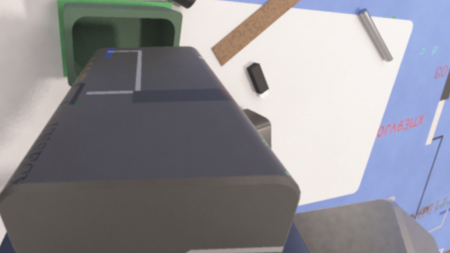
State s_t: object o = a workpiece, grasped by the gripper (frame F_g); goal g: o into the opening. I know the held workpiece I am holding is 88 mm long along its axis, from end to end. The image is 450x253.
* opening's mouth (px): (126, 49)
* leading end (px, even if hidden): (146, 76)
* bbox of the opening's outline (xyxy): [70, 15, 176, 81]
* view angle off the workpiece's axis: 21°
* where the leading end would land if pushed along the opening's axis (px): (137, 64)
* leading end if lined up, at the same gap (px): (134, 59)
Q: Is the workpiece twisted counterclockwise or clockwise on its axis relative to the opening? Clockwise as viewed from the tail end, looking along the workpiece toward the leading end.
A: counterclockwise
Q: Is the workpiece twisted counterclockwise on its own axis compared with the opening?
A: yes
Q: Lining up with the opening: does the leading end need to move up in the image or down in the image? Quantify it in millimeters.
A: up, 9 mm
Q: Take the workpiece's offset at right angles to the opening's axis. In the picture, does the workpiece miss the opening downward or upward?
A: It misses downward in the picture.
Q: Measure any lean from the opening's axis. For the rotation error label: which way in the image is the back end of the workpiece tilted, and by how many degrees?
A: Left, 16°
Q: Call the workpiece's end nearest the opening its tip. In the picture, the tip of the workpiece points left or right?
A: right
